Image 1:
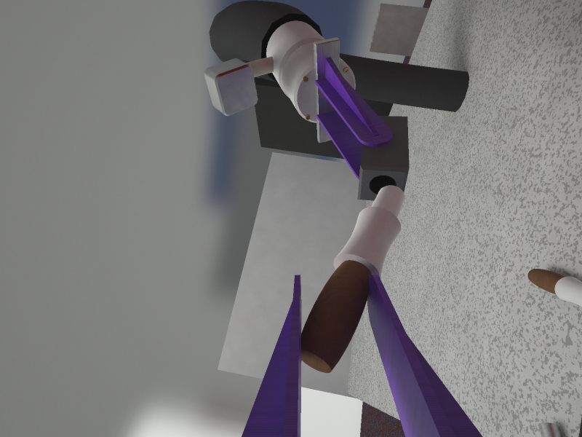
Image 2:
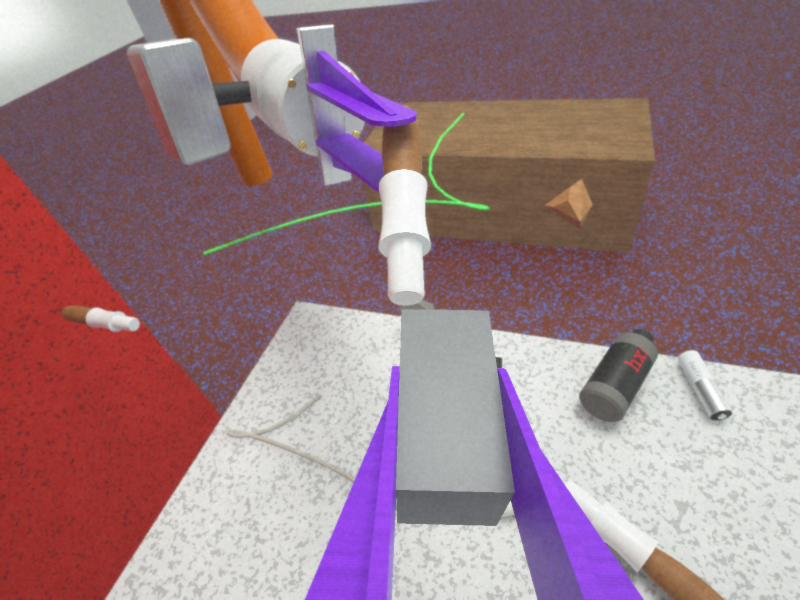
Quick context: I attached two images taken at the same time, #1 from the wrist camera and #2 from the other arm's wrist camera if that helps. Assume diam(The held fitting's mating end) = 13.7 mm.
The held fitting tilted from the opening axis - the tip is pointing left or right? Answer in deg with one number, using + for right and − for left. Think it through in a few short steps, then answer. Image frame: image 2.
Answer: Tip at [406, 298]
50 mm back along its center line: [403, 192]
If it were straight, that would be at [408, 215]
The difference has a component of 3.8 px left
At about 2.29 px/mm, that's 3.8 / 2.29 = 1.7 mm
Its tail end leans asin(1.7 / 50) = 2° that way, so its tip points right
Answer: 2
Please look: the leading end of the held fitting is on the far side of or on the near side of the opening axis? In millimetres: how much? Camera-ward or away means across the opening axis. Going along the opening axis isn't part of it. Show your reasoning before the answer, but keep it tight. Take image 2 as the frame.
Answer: Image 2: tip at [406, 298], opening at [439, 333]
Image 1: tip at [392, 194], opening at [382, 185]
Let g be the gap along the axis, d the offset away from image 2's camera, and s the offset to the right in image 2
s ≈ -11.5 mm
In image 2 it looks 13.4 mm out along the axis: 0.79 g - 0.61 d - 0.03 s = 13.4
In image 1 it looks 5.2 mm across the axis (right is positive): 0.99 d - 0.11 s = 5.2
Solving: g = 19.6 mm, d = 4.0 mm
Answer: 4.0 mm to the far side
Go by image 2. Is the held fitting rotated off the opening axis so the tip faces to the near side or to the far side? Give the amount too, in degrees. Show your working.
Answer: Tip at [406, 298]
50 mm back along its center line: [403, 192]
If it were straight, that would be at [408, 215]
The difference has a component of 25.7 px to the near side
At about 1.89 px/mm, that's 25.7 / 1.89 = 13.6 mm
Its tail end leans asin(13.6 / 50) = 16° that way, so its tip points to the far side
Answer: 16 degrees to the far side
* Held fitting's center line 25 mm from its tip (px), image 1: [377, 226]
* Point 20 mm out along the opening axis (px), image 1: [381, 209]
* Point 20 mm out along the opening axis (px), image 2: [437, 289]
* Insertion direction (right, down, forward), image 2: [-0.03, 0.75, -0.67]
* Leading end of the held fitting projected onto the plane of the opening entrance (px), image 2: [405, 340]
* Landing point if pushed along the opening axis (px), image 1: [392, 170]
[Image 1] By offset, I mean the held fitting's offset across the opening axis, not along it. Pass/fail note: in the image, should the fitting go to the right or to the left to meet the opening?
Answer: To the left
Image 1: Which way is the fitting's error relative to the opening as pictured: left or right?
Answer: Right
